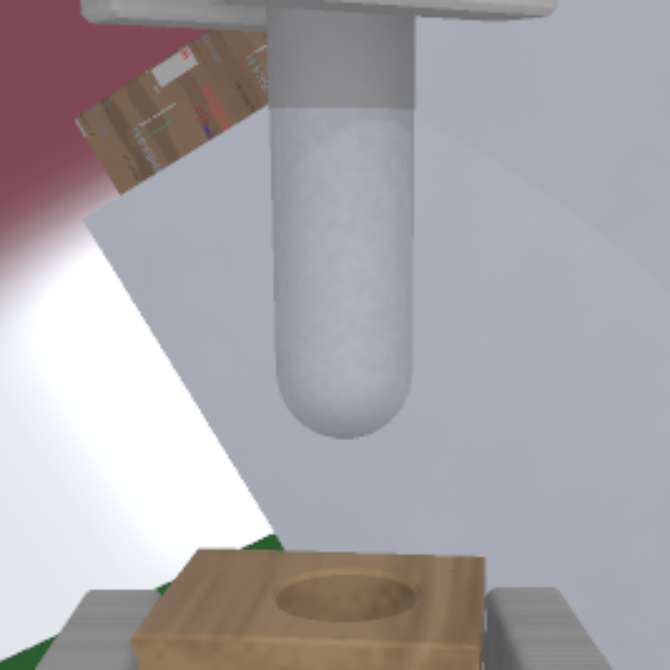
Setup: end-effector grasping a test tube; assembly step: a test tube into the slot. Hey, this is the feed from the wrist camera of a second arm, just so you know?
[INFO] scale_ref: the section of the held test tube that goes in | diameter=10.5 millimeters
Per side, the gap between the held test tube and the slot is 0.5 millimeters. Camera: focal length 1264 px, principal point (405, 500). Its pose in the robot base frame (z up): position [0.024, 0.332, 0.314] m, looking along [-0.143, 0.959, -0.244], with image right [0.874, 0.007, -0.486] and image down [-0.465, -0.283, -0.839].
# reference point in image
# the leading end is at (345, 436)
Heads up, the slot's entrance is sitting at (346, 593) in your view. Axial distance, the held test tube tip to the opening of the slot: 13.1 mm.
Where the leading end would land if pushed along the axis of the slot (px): (346, 593)
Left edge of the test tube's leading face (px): (331, 436)

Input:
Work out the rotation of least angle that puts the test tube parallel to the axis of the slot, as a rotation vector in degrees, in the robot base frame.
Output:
[0, 0, 0]
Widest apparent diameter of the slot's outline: 142 px
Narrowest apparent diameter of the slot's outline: 50 px
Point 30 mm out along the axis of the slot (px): (343, 213)

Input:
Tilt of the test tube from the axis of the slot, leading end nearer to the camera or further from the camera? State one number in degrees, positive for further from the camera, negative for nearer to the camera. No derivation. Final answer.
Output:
0
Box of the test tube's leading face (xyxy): [331, 433, 358, 439]
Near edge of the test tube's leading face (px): (345, 439)
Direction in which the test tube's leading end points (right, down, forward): [0.00, 0.96, 0.28]

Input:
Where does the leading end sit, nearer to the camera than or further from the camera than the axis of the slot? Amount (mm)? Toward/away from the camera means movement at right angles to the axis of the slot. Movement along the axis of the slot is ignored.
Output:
0.0 mm
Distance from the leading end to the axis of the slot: 0.0 mm
